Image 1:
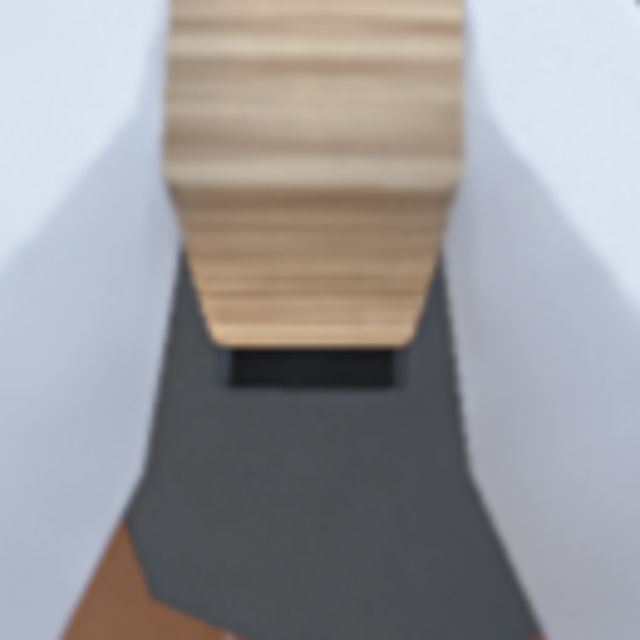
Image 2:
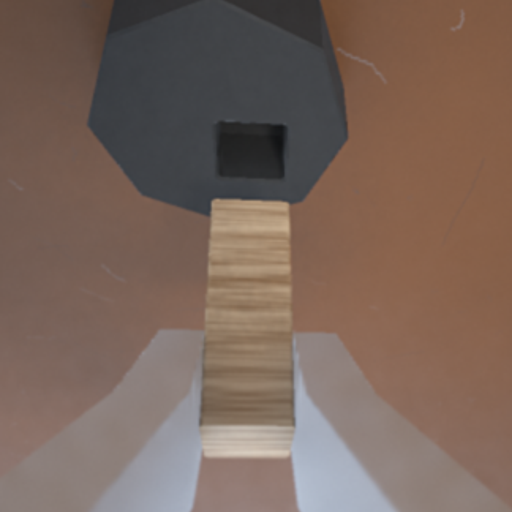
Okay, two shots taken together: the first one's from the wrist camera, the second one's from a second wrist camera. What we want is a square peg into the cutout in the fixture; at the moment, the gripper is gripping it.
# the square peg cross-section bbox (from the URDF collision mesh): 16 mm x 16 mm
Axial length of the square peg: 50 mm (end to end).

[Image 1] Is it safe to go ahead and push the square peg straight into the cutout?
Yes. It's lined up and straight, so guide it straight in.

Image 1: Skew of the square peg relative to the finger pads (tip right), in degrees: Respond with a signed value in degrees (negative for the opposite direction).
0.2

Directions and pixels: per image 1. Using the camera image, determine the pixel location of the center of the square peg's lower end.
(314, 244)

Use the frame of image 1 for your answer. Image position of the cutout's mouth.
(313, 299)

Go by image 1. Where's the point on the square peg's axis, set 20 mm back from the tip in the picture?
(314, 180)

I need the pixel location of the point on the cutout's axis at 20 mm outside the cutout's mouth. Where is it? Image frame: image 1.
(314, 251)

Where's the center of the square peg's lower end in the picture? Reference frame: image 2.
(250, 227)

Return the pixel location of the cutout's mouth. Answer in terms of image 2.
(251, 153)

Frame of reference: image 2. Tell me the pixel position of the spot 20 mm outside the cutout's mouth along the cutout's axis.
(250, 218)

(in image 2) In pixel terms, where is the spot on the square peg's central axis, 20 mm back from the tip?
(249, 303)

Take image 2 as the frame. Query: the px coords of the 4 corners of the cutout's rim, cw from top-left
(214, 122), (288, 126), (283, 181), (217, 178)

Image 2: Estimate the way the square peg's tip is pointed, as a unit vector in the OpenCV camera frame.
[-0.02, -0.89, 0.46]

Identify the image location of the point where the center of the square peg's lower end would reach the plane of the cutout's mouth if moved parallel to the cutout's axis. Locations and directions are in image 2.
(251, 154)

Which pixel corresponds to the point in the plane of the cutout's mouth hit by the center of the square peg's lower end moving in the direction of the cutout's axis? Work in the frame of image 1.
(312, 298)

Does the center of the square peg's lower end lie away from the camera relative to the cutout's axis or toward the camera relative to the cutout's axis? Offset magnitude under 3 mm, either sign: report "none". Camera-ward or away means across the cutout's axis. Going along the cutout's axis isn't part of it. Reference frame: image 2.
none
